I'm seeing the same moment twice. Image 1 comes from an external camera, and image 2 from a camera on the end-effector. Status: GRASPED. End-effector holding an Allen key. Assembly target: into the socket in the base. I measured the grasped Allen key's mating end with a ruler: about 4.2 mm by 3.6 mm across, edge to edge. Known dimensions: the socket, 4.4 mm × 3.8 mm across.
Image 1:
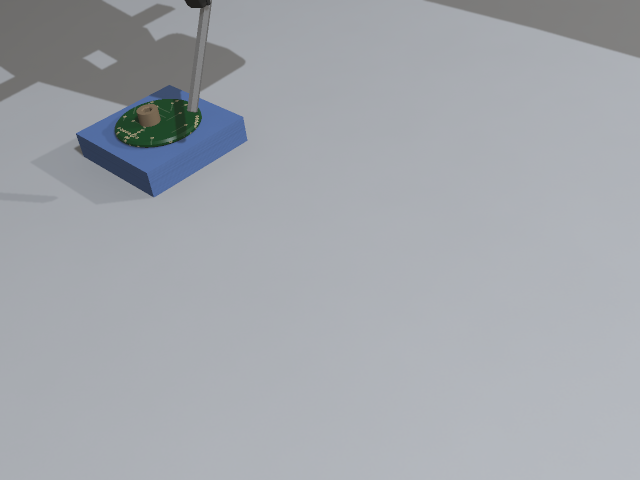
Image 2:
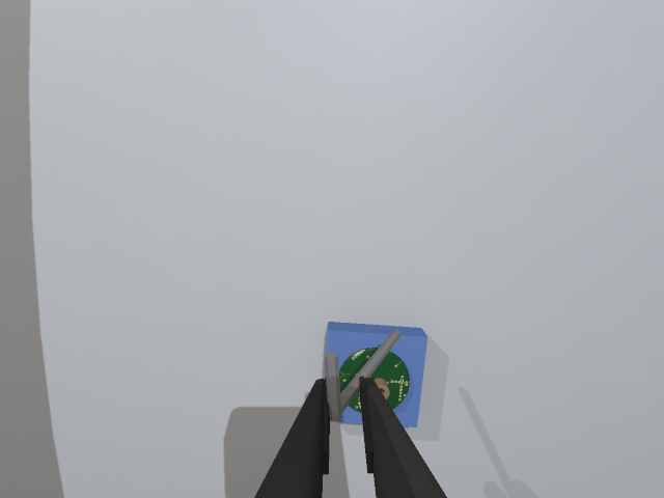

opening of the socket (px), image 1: (147, 109)
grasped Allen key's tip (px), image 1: (192, 111)
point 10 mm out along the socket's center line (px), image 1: (141, 88)
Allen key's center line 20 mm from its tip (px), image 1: (198, 60)
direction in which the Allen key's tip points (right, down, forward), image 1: [-0.17, 0.96, 0.22]
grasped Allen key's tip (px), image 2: (396, 333)
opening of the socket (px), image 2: (380, 392)
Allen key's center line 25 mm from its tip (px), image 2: (374, 361)
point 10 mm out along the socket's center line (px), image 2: (383, 405)
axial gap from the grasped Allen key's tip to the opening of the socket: 12.4 mm
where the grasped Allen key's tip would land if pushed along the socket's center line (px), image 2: (392, 323)
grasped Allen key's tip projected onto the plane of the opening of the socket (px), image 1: (198, 138)
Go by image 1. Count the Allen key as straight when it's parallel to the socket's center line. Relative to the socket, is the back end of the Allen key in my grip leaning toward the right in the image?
Yes
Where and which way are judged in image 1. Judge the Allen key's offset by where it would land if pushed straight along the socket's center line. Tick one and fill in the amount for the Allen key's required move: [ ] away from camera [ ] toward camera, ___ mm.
Away from camera, 33.6 mm
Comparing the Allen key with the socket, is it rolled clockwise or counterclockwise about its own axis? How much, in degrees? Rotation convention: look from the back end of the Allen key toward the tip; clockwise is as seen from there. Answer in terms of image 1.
Hard to tell from this view: probably between 1.0 degrees counterclockwise and 33.0 degrees counterclockwise. A closer look or another angle would help.
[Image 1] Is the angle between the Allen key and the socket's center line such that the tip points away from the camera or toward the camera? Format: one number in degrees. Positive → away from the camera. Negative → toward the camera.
-23.0
